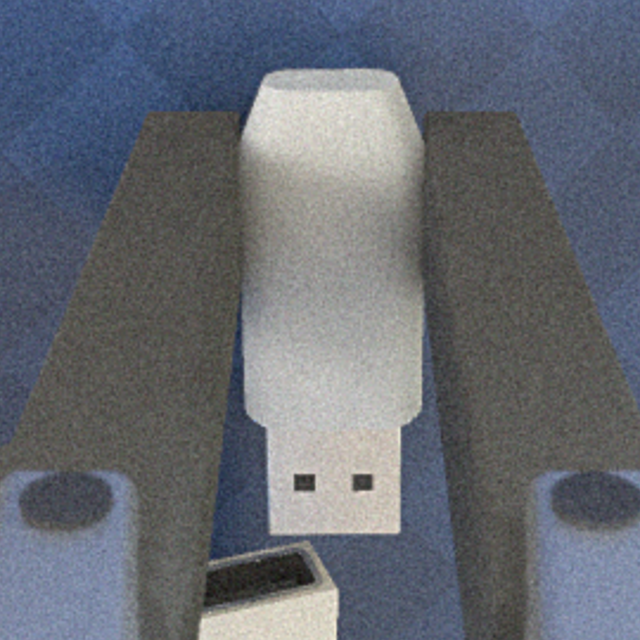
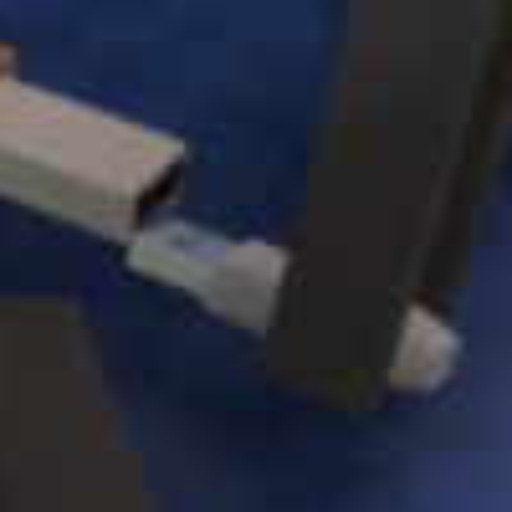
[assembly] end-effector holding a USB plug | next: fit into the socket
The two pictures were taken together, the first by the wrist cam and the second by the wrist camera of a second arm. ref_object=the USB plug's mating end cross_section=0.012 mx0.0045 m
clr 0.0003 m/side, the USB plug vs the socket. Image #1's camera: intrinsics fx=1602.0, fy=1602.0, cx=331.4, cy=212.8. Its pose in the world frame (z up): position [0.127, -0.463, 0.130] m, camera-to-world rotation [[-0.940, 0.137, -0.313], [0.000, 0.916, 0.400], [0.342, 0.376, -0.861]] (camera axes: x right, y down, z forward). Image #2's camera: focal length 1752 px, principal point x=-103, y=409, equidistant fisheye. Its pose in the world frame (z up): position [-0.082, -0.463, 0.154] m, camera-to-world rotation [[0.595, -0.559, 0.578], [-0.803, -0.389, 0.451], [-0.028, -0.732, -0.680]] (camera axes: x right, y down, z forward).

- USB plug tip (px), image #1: x=334, y=522
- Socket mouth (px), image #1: x=243, y=581
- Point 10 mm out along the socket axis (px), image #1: x=240, y=488
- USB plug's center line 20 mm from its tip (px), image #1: x=332, y=329
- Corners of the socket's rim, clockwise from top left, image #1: x=168, y=579, x=299, y=551, x=317, y=583, x=183, y=613
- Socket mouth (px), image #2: x=158, y=194
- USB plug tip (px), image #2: x=149, y=240
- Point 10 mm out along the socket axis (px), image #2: x=221, y=219
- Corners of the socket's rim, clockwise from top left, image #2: x=135, y=201, x=181, y=157, x=179, y=187, x=133, y=232
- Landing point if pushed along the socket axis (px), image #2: x=124, y=230
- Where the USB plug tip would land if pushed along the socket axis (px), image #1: x=334, y=557

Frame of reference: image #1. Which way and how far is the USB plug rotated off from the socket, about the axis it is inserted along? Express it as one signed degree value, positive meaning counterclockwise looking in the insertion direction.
-20°

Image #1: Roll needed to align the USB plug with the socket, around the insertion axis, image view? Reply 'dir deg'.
ccw 20

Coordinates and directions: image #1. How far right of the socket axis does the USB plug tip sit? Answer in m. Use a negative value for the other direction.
+0.0085

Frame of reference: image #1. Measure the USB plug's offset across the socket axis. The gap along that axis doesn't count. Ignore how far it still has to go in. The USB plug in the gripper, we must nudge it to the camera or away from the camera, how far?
To the camera, 3.4 mm.

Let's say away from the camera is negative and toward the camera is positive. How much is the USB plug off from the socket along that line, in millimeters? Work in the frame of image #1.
-3.4 mm

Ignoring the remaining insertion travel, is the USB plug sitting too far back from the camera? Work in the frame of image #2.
No.

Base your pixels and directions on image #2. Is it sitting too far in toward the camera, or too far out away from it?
Too far in toward the camera
